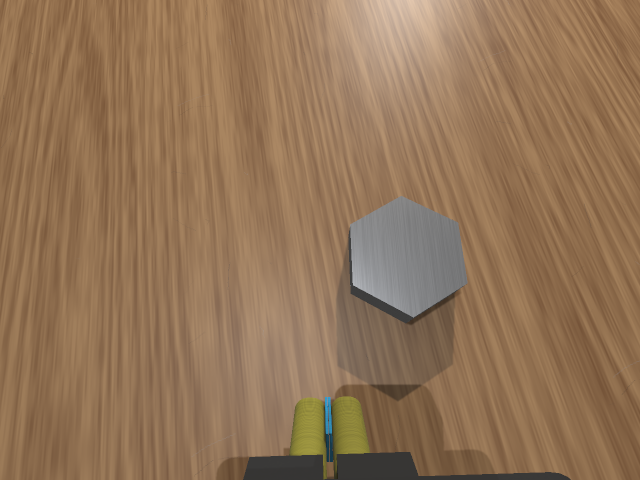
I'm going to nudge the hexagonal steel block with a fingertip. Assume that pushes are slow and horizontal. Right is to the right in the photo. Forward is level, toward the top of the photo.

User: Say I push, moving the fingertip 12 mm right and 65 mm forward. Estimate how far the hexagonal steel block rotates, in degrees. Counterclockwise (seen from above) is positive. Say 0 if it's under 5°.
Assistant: -22
